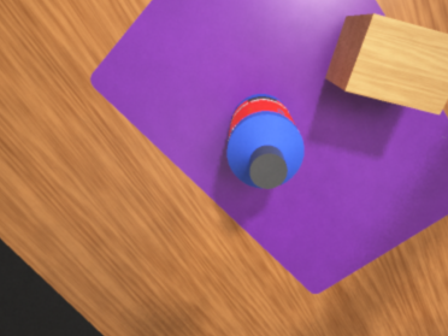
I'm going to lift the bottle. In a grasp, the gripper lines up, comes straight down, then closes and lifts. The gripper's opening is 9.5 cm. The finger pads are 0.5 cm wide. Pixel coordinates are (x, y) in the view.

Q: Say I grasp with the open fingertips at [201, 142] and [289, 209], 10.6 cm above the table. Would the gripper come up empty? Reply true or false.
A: true
